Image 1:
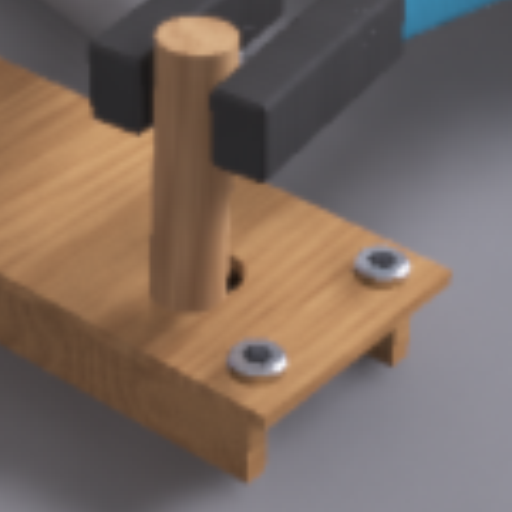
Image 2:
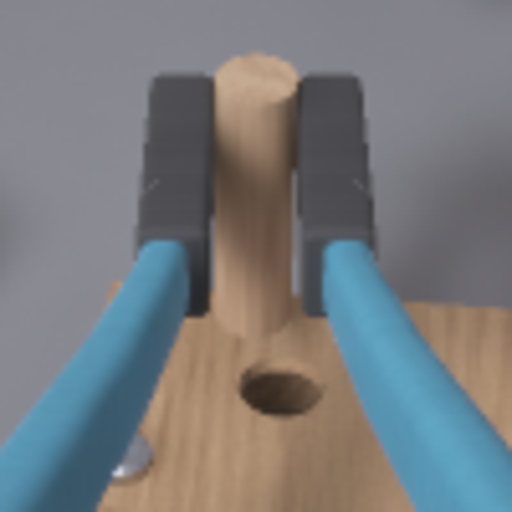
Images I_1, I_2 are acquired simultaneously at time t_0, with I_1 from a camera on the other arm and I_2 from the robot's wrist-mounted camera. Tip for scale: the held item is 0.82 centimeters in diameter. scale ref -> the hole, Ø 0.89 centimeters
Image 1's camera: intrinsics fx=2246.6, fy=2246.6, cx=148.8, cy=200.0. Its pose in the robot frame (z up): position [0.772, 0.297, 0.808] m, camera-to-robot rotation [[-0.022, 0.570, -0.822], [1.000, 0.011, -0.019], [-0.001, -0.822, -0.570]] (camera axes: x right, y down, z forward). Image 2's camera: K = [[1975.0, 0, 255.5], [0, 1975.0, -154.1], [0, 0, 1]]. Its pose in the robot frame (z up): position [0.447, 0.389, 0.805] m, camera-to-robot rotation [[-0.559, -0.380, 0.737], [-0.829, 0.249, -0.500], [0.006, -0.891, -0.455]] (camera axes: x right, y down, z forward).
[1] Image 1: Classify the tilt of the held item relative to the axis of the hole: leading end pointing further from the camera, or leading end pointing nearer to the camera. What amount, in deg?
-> nearer, 3°

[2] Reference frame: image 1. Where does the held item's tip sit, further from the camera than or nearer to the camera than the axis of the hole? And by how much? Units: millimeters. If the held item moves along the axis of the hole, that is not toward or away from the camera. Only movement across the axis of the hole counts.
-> nearer, 8 mm

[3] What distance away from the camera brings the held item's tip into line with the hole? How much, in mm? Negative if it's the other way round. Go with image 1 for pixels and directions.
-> 8
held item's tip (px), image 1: (187, 291)
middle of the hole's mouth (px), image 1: (205, 272)
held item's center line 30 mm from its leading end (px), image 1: (197, 38)
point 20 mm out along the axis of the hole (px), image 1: (207, 117)
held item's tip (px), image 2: (253, 310)
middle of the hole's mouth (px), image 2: (281, 386)
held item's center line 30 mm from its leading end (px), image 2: (256, 81)
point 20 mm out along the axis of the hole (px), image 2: (283, 231)
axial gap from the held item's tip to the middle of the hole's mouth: 3 mm
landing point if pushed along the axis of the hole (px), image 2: (252, 335)
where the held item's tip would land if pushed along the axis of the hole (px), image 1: (187, 317)

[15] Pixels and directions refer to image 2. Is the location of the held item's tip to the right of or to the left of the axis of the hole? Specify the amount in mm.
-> left, 3 mm
